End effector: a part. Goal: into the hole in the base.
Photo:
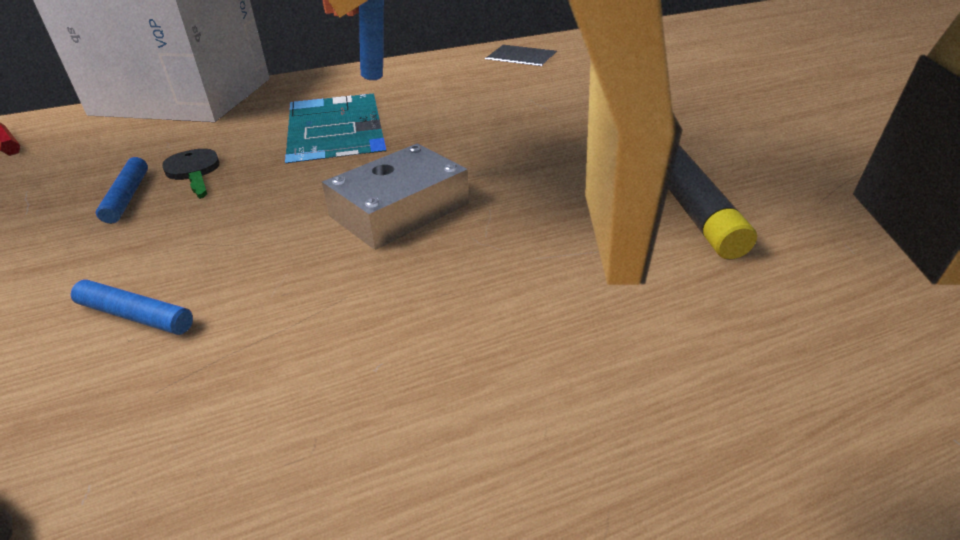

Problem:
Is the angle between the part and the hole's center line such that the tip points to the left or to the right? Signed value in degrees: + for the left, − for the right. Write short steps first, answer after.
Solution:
Tip at x=371, y=76
30 mm back along its center line: x=371, y=5
If it were straight, that would be at x=361, y=3
The difference has a component of 9.6 px to the right
At about 2.5 px/mm, that's 9.6 / 2.5 = 3.8 mm
Its tail end leans asin(3.8 / 30) = 7° that way, so its tip points to the left
So: 7
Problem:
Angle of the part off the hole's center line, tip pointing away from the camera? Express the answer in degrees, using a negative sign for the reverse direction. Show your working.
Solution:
Tip at x=371, y=76
30 mm back along its center line: x=371, y=5
If it were straight, that would be at x=361, y=3
The difference has a component of 1.7 px nearer to the camera
At about 0.62 px/mm, that's 1.7 / 0.62 = 2.7 mm
Its tail end leans asin(2.7 / 30) = 5° that way, so its tip points further from the camera
So: 5
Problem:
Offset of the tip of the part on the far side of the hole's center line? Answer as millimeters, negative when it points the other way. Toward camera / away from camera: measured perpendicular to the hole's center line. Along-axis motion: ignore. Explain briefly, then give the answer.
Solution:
Tip at x=371, y=76, hole at x=383, y=169
Gap along the axis ≈ 37.4 mm
Pushed straight in, it lands at x=382, y=154
Its miss has a component of 15.4 px further from the camera
Scale that way ≈ 0.99 px/mm
Offset = 15.4 / 0.99 = 15.6 mm
So: 15.6
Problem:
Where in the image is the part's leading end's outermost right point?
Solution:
x=380, y=77
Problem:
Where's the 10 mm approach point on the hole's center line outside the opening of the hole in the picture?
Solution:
x=380, y=149
